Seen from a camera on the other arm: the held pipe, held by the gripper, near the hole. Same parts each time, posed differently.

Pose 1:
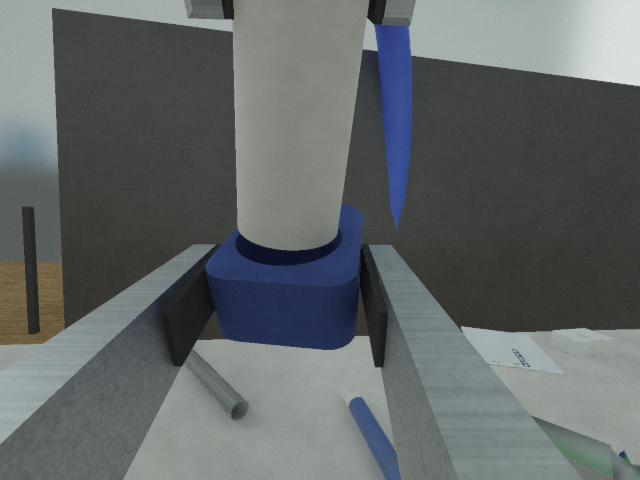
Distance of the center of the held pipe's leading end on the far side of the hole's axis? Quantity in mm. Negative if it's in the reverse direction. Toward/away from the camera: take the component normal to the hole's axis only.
-2.1

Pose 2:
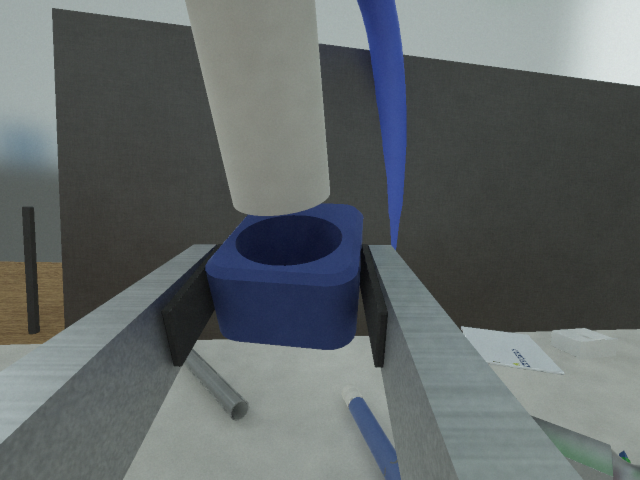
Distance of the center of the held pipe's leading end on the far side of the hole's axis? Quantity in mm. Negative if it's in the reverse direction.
+3.9
